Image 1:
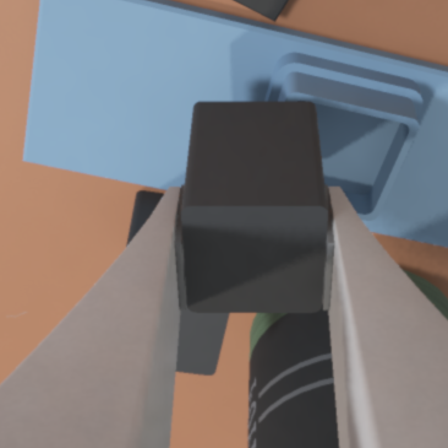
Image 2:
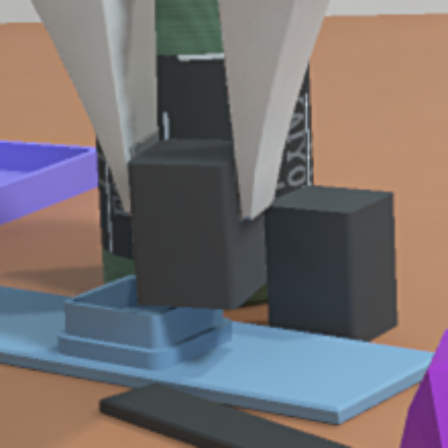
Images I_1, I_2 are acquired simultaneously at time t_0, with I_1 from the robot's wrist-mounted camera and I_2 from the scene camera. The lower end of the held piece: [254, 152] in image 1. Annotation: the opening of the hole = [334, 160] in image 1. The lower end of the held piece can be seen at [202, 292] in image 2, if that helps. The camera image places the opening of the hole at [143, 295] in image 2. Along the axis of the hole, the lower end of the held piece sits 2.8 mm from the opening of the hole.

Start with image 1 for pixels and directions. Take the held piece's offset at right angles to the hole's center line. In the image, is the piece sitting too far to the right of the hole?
No
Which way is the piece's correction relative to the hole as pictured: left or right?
Right
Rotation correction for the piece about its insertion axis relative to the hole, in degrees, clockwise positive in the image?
+15
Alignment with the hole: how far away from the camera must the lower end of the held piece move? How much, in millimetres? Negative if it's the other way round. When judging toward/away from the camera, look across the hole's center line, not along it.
5.1
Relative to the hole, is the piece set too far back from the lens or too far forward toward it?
Too far forward toward the lens, 5.1 mm.
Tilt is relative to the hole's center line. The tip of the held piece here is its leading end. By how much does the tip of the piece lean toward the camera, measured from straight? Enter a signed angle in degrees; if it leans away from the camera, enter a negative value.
-2°
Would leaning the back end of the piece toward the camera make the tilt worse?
Yes
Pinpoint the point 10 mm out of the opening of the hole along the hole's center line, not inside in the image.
[338, 190]
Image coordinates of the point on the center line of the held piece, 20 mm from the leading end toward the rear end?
[254, 213]
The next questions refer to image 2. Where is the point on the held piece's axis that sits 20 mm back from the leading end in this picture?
[197, 208]
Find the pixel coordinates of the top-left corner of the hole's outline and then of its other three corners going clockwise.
[69, 301], [132, 276], [216, 289], [154, 314]
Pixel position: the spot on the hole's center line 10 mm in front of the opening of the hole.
[140, 254]
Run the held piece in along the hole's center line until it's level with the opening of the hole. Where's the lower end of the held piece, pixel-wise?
[203, 303]
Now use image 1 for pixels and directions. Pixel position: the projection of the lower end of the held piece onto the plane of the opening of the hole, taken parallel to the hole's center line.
[254, 144]
